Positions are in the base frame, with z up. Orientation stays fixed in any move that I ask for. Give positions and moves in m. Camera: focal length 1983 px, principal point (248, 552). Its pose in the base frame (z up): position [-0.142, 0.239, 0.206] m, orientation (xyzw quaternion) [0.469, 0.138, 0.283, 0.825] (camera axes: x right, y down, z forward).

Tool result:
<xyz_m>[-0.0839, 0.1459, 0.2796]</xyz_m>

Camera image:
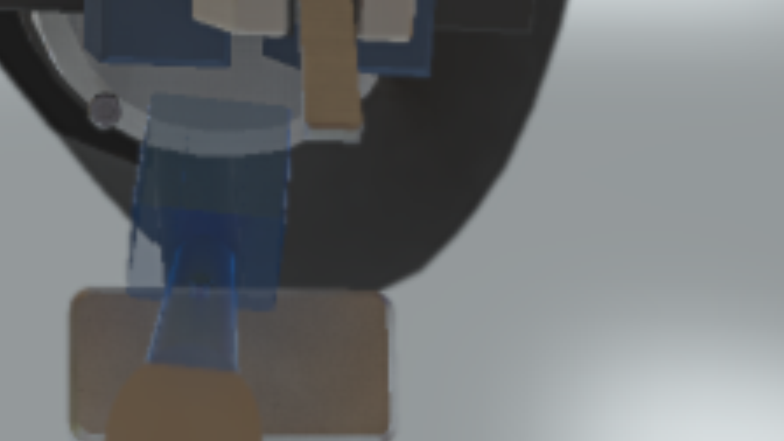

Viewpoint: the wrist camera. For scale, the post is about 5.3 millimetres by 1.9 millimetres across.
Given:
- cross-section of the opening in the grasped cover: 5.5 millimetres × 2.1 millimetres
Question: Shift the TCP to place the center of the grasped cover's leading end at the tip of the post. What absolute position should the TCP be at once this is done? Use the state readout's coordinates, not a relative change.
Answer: [-0.0744, 0.1508, 0.2797]
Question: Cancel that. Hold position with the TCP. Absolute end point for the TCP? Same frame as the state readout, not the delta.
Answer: [-0.0839, 0.1459, 0.2796]
